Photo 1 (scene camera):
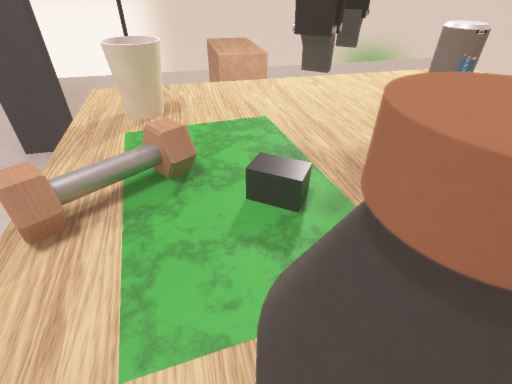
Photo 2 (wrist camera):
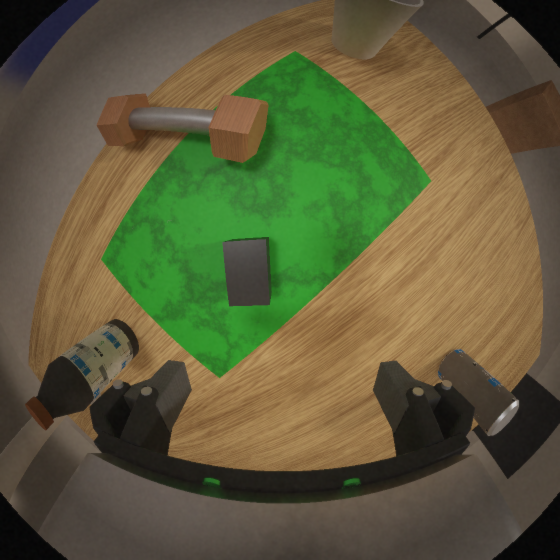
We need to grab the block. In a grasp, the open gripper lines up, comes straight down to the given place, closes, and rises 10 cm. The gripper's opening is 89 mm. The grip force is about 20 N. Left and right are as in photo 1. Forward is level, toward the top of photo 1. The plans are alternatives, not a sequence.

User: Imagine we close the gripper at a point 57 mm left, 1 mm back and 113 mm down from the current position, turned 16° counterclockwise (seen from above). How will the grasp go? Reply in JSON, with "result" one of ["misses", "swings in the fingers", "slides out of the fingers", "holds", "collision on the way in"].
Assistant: {"result": "holds"}

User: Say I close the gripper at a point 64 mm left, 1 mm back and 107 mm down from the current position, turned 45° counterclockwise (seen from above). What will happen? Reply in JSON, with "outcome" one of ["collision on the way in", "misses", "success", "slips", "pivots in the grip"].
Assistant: {"outcome": "slips"}

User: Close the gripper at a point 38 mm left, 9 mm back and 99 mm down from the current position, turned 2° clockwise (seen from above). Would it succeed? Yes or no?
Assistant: Yes

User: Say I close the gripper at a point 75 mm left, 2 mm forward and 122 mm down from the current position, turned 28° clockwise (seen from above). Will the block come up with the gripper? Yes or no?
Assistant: No

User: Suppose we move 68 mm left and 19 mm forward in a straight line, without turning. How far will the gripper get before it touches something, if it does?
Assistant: All the way

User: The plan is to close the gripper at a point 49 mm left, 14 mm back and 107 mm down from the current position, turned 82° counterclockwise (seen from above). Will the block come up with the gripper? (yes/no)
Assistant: yes
